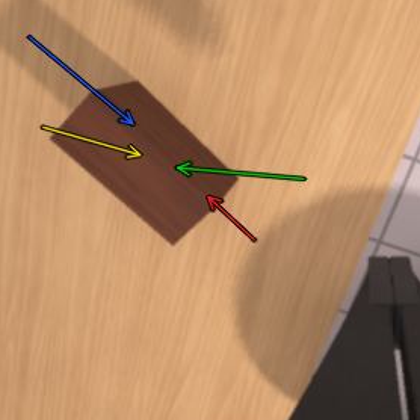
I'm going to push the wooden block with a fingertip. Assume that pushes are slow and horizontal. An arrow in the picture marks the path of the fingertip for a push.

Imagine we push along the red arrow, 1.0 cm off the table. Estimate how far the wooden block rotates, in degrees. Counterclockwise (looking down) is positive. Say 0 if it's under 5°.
0
